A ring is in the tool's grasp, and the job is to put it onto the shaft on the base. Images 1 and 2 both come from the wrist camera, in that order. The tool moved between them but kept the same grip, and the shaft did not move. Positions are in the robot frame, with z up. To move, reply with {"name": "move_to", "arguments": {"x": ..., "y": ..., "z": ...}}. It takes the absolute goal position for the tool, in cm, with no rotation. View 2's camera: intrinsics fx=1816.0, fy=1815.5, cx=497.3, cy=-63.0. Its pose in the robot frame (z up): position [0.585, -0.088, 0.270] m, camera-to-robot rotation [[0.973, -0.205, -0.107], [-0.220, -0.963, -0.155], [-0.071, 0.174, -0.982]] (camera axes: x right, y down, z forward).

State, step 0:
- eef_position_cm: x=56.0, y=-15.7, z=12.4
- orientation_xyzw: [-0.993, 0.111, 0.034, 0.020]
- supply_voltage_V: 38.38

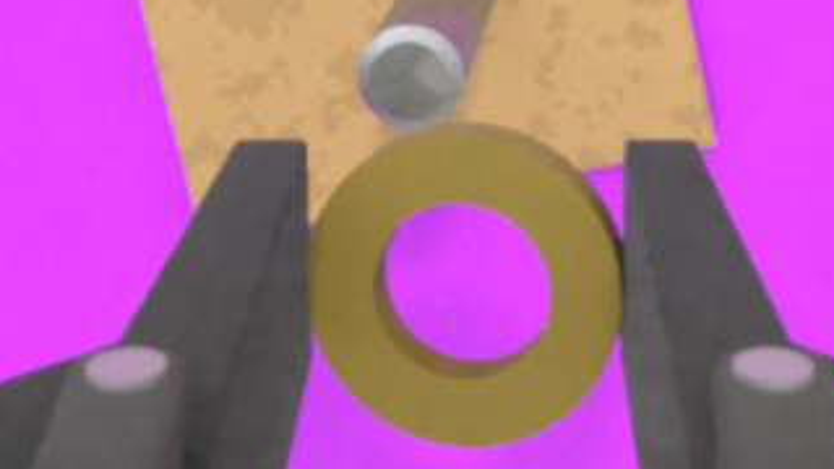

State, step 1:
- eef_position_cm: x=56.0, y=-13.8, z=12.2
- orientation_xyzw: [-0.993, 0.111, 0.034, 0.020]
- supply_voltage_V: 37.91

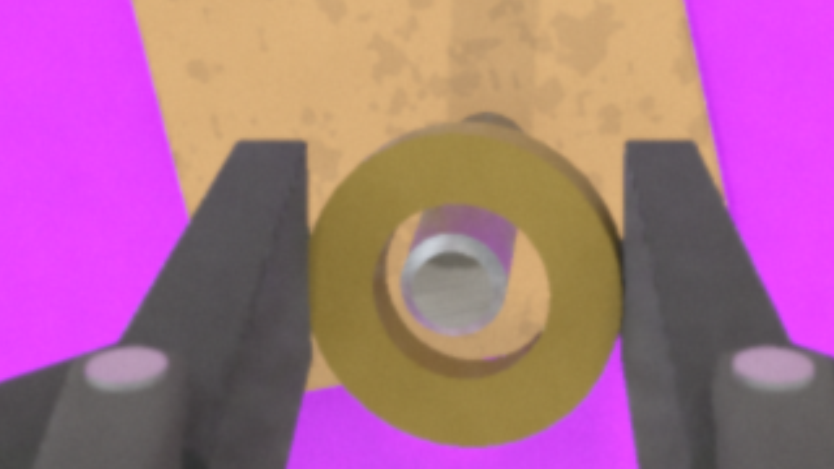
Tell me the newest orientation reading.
[-0.993, 0.111, 0.034, 0.020]
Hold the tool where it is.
{"name": "move_to", "arguments": {"x": 56.0, "y": -13.8, "z": 12.2}}
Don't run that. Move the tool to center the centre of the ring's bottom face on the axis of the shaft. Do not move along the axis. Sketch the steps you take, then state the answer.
Now at x=56.0, y=-13.8, z=12.2
Move by x=-0.3, y=-0.4, z=0.0
x: 56.0 - 0.3 = 55.7
y: -13.8 - 0.4 = -14.2
z: 12.2 + 0.0 = 12.2
Final answer: {"name": "move_to", "arguments": {"x": 55.7, "y": -14.2, "z": 12.2}}
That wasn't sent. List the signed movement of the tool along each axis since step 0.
x=0.0, y=1.9, z=-0.2
